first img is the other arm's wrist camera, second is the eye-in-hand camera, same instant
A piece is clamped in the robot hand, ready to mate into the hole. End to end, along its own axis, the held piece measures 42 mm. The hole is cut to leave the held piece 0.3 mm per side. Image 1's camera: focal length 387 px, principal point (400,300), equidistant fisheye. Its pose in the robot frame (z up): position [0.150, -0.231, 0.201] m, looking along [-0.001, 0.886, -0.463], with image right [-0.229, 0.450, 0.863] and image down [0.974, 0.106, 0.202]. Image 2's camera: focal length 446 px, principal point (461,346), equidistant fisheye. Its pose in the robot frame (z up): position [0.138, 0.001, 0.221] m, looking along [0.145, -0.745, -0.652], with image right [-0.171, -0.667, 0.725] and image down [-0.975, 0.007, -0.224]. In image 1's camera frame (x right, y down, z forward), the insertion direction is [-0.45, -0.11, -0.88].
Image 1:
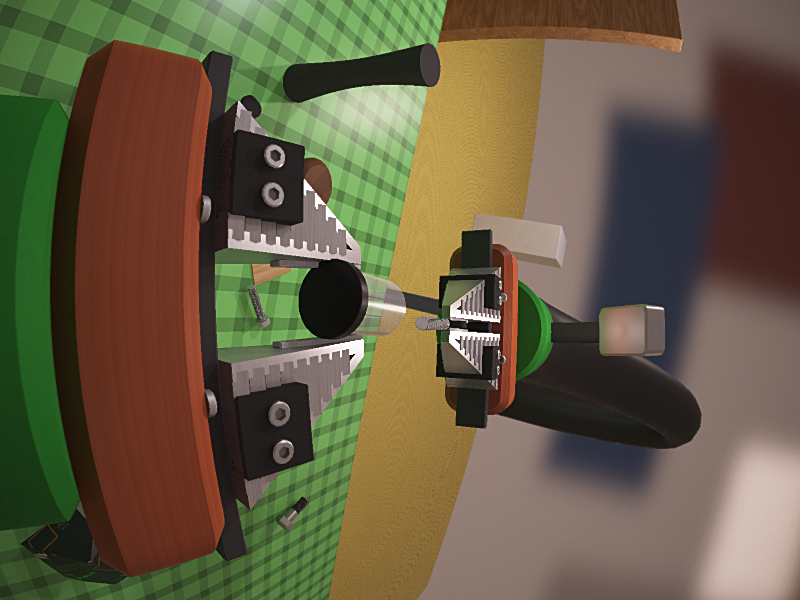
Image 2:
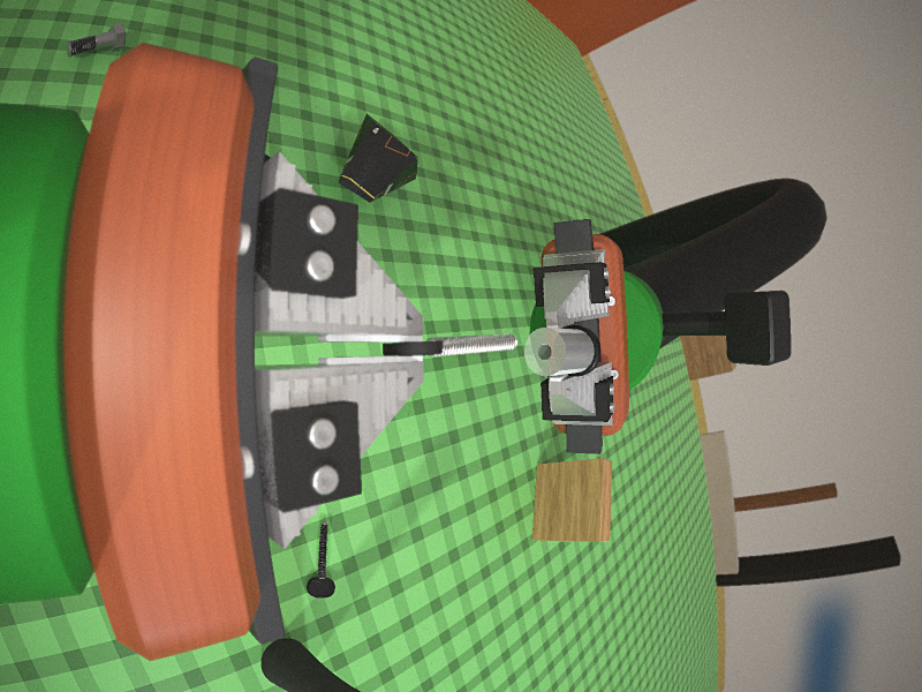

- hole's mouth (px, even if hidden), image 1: (380,307)
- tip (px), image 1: (421,323)
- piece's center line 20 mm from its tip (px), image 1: (437,323)
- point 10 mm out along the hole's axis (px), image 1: (396,310)
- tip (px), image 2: (511,341)
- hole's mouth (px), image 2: (544,351)
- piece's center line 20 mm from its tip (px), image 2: (462,345)
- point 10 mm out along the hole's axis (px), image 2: (528,352)
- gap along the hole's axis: 24.1 mm
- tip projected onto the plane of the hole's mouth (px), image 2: (551,342)
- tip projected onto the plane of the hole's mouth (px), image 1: (388,319)
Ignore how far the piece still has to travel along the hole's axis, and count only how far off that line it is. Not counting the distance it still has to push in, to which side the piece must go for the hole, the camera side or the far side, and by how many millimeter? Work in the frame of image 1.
To the far side, 3.3 mm.
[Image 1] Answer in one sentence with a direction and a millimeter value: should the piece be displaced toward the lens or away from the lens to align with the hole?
It should be displaced 3.3 mm away from the lens.
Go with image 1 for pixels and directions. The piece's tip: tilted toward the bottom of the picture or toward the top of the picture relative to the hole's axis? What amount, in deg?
2° down
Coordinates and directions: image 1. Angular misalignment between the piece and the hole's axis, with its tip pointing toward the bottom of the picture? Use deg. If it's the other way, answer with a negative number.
2
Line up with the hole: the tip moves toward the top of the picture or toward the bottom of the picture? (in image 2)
down
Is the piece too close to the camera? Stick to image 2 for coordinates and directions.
Yes.
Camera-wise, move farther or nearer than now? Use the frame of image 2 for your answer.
Farther
